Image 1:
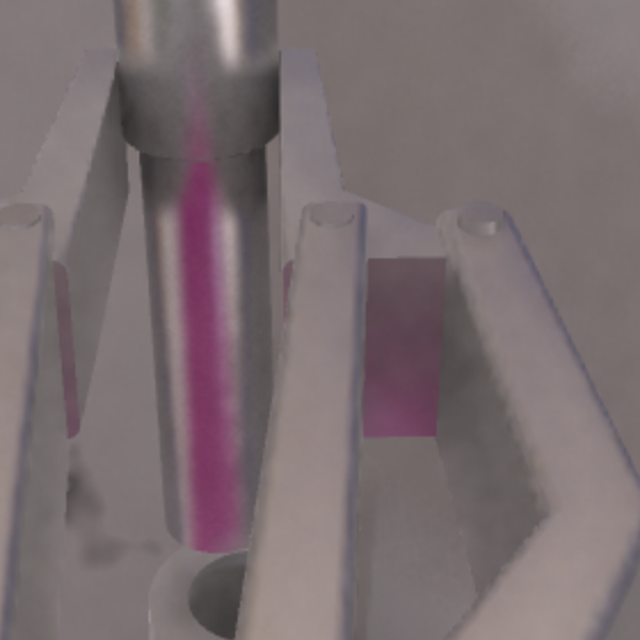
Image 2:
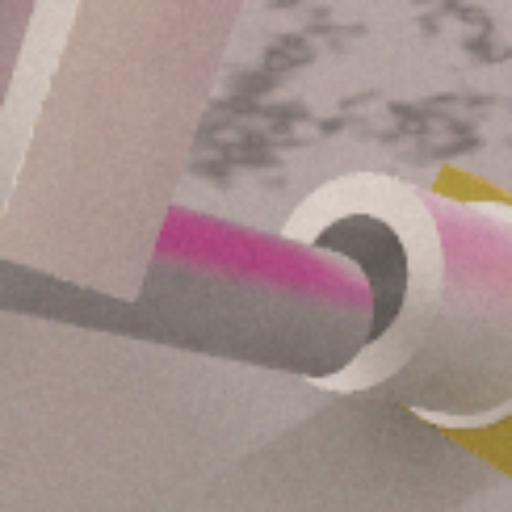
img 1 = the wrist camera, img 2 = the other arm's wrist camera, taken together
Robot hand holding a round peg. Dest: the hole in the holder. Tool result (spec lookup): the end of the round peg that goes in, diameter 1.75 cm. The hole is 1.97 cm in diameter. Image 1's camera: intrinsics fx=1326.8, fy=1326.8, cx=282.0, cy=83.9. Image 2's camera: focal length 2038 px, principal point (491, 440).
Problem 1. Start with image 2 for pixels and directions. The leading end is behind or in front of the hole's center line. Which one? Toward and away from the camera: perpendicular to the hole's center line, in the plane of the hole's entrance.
in front

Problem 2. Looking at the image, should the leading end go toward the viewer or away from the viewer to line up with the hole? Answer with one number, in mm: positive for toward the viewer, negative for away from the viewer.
-4.7

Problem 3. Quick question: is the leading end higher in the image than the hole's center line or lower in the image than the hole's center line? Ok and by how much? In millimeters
lower, 5.6 mm

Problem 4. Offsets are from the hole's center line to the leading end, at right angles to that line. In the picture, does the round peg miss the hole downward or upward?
It misses downward in the picture.
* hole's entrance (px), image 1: (252, 594)
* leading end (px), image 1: (221, 514)
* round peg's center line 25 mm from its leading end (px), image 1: (214, 375)
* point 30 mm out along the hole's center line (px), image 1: (249, 429)
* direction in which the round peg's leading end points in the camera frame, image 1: [0.03, 0.93, 0.35]
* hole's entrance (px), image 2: (352, 281)
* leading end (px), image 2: (321, 314)
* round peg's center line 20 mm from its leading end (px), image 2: (228, 290)
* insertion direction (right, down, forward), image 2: [0.55, 0.11, 0.83]
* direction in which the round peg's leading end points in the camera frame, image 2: [0.53, 0.10, 0.84]
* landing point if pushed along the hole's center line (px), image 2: (367, 326)
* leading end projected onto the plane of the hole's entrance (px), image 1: (222, 569)
